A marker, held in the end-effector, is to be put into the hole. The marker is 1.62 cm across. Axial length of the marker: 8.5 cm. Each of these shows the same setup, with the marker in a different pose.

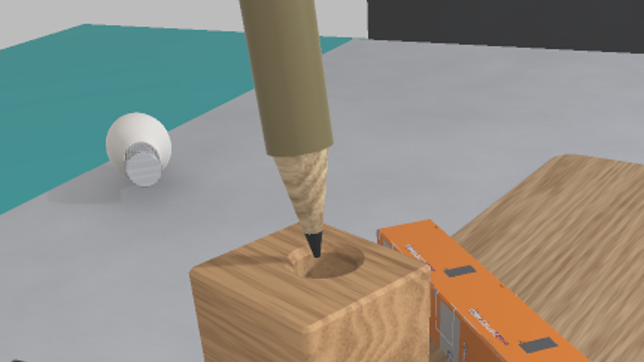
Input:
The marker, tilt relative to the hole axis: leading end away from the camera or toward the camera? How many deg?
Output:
6° toward

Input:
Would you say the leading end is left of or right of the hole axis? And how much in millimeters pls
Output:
1.8 mm left

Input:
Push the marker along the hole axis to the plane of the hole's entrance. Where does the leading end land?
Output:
(317, 259)

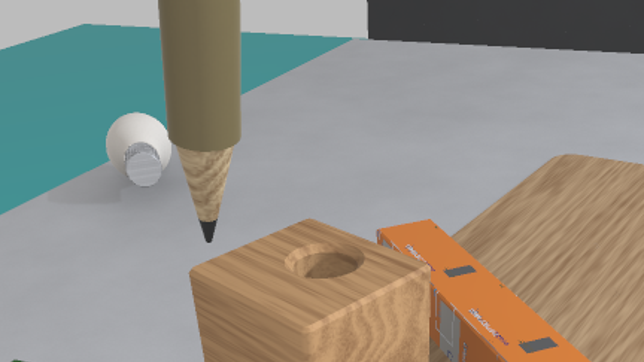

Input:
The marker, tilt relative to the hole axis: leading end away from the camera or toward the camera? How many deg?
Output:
8° away

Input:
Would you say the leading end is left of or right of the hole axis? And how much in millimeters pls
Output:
28.2 mm left

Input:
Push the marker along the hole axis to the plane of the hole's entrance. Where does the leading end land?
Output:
(213, 271)

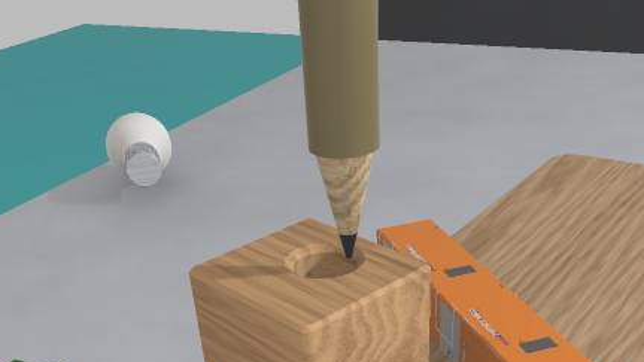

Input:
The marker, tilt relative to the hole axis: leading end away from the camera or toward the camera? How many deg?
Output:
0°

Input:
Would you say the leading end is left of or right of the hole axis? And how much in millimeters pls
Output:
6.2 mm right

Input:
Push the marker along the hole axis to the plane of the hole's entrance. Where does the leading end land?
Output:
(349, 267)

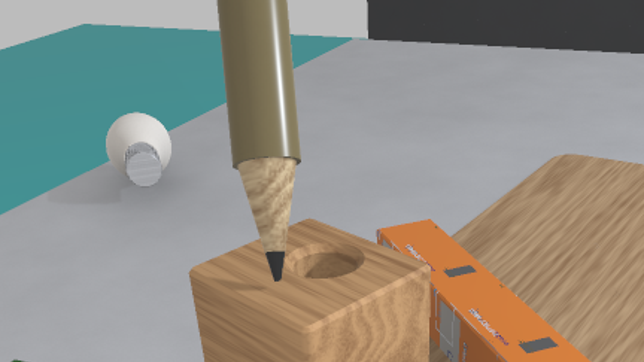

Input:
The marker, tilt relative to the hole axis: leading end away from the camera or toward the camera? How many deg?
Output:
31° toward

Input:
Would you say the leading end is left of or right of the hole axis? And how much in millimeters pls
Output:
11.9 mm left

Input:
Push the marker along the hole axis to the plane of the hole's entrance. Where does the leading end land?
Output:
(278, 288)

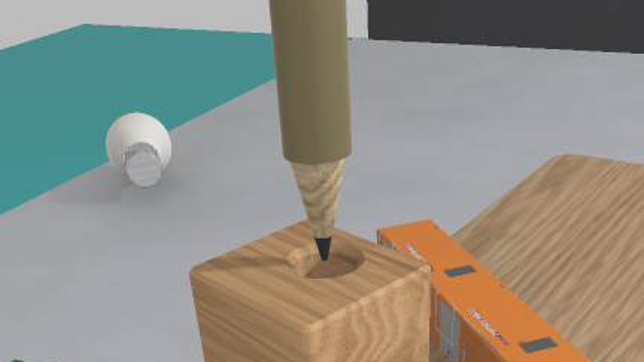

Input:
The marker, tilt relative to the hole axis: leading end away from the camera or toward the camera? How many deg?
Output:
0°

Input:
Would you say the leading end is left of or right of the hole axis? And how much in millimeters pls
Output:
0.0 mm

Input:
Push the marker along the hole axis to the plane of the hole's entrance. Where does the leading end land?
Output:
(324, 259)

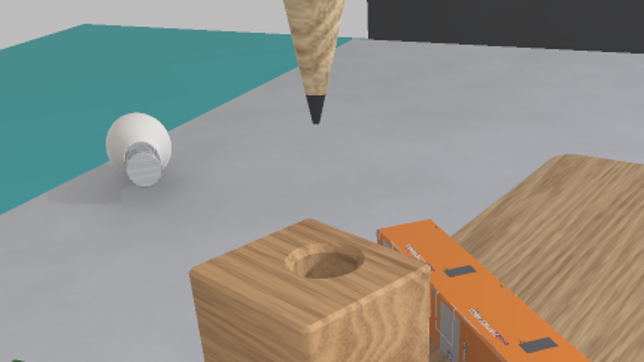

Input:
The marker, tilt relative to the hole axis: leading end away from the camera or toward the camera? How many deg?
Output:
3° toward

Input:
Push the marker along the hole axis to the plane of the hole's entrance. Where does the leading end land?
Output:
(324, 251)

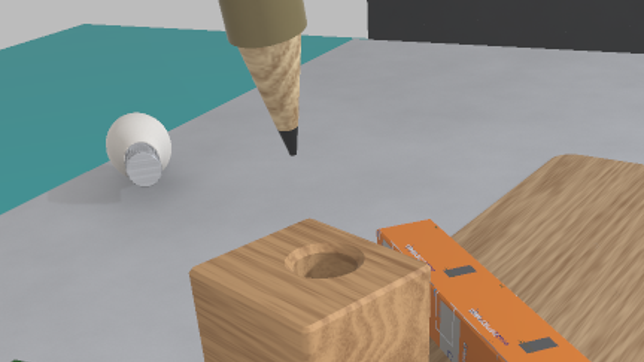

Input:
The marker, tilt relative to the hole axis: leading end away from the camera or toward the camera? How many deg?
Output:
10° away

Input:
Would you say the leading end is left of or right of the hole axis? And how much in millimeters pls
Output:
5.6 mm left

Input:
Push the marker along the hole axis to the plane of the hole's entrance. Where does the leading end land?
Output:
(303, 274)

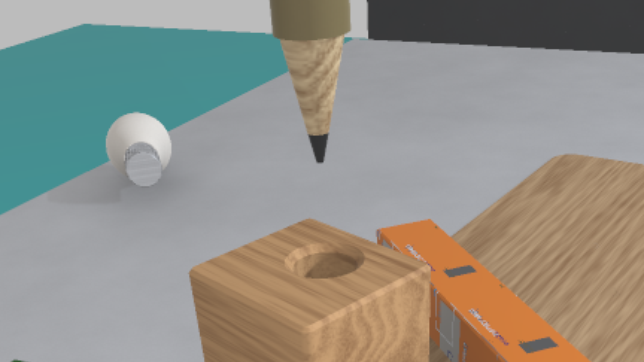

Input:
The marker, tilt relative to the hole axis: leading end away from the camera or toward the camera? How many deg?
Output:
0°

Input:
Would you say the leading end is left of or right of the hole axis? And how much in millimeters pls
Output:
0.5 mm right

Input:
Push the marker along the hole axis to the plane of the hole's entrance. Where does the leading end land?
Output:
(327, 271)
